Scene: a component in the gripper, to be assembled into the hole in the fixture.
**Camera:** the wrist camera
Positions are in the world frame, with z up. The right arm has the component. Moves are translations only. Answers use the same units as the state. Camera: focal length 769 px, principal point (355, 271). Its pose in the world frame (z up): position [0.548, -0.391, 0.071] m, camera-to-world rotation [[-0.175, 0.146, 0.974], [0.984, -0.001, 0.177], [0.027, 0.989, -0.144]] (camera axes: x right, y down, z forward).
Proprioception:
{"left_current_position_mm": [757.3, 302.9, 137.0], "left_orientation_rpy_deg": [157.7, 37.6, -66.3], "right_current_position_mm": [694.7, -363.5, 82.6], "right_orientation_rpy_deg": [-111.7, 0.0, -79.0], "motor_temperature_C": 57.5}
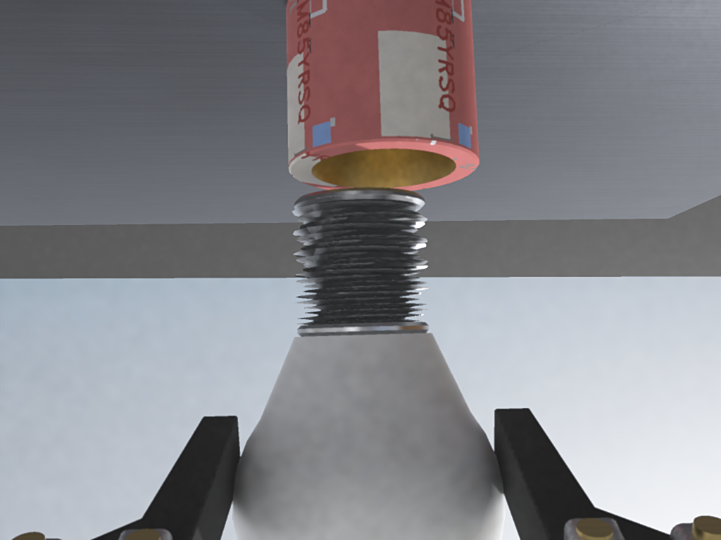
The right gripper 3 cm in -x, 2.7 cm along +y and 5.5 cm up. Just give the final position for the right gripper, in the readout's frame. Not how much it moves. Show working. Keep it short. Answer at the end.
Now at [694.7, -363.5, 82.6]
Move by [-30.0, 27.0, 55.0]
x: 694.7 - 30.0 = 664.7
y: -363.5 + 27.0 = -336.5
z: 82.6 + 55.0 = 137.6
Answer: [664.7, -336.5, 137.6]
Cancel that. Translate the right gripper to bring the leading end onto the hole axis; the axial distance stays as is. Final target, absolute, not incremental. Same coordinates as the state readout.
[690.6, -359.5, 82.6]
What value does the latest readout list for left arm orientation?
[157.7, 37.6, -66.3]
